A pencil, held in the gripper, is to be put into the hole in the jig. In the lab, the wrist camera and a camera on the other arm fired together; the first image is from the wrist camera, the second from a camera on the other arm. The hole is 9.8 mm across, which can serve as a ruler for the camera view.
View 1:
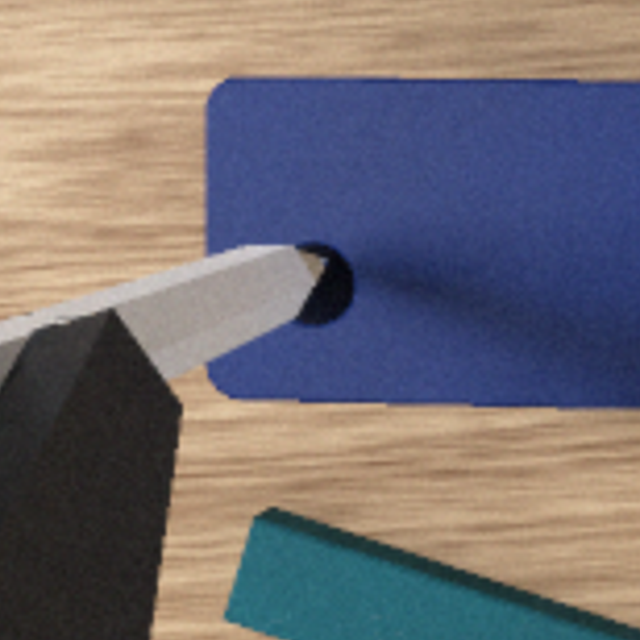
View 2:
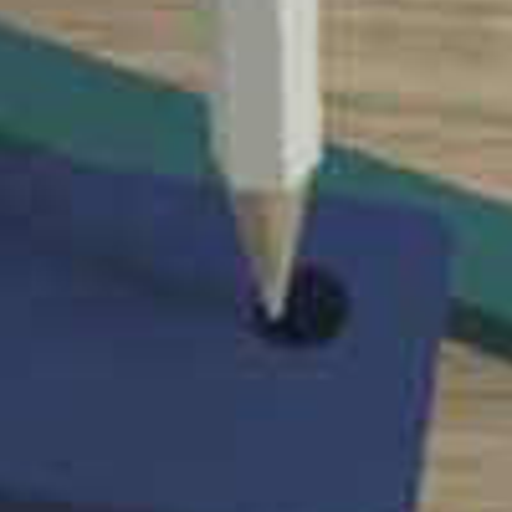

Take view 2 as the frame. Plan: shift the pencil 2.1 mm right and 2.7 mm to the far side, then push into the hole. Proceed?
Not yet. Tilt the pencil's back end 4 degrees right and 4 degrees to the near side, pivoting on its leading end. Then make that move, and guide it straight in.
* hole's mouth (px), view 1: (314, 284)
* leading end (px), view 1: (323, 261)
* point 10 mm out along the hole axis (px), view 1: (281, 291)
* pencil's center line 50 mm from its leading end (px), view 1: (158, 326)
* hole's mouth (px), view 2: (297, 303)
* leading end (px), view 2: (273, 313)
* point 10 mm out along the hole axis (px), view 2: (301, 229)
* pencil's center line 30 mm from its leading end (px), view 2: (261, 52)
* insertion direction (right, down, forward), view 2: [0.01, 0.52, 0.86]
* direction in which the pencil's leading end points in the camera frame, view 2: [0.07, 0.57, 0.82]
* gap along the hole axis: 1.8 mm
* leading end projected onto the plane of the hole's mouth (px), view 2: (273, 325)
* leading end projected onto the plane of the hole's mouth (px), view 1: (328, 260)

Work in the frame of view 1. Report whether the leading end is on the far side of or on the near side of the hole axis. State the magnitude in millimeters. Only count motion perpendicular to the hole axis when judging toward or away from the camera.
near side, 2.3 mm

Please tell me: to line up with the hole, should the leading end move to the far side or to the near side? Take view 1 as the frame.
far side
